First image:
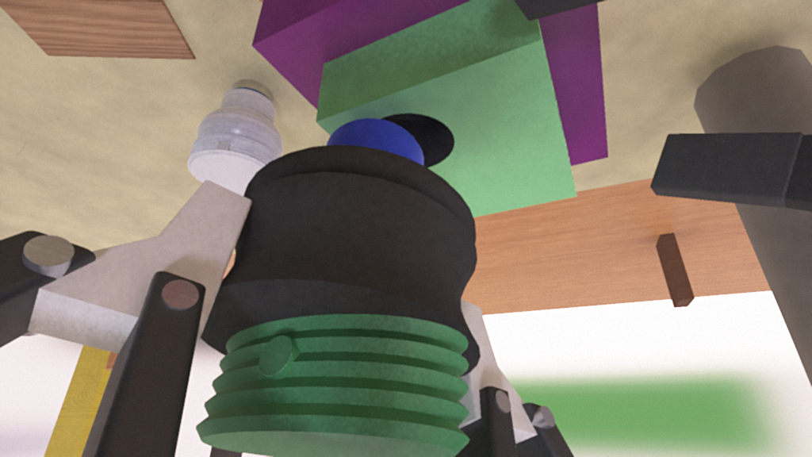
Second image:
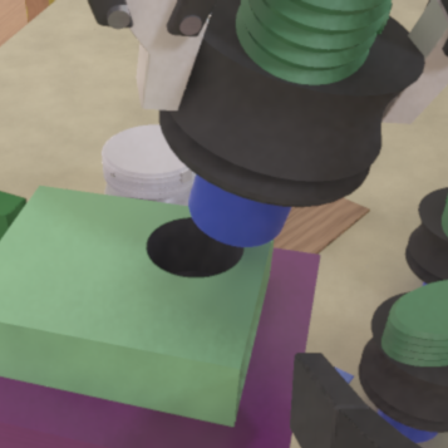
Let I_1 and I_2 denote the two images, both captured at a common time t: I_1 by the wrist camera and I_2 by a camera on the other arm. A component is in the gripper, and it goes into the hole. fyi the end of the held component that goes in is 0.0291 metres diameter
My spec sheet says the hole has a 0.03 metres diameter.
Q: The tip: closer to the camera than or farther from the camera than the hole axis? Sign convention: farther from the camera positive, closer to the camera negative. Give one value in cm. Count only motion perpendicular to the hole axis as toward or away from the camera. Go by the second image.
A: 0.4

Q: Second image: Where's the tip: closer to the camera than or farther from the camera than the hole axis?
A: farther

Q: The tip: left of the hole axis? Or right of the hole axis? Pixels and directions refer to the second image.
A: right

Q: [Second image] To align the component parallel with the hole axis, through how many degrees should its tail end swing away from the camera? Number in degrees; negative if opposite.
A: 4

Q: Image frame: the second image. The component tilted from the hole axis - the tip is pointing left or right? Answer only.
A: left

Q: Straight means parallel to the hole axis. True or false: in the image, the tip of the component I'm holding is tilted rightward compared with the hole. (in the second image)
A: False

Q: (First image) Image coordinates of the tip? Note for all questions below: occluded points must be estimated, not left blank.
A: (375, 156)

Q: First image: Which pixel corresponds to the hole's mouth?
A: (408, 144)

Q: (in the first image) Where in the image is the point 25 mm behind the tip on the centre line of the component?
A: (362, 222)

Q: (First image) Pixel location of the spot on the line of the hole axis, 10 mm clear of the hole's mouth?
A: (408, 170)

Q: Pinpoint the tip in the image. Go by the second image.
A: (234, 214)

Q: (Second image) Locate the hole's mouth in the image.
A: (194, 246)

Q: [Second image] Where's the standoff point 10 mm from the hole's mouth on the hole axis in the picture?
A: (195, 219)

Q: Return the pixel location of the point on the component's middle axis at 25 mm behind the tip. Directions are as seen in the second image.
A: (260, 145)

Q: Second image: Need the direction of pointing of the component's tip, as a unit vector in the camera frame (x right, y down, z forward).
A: [-0.16, 0.66, 0.74]

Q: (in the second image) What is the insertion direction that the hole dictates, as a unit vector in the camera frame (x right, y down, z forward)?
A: [0.04, 0.73, 0.68]

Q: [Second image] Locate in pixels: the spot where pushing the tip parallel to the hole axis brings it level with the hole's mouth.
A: (232, 240)

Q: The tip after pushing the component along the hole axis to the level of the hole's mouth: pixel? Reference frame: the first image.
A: (376, 130)
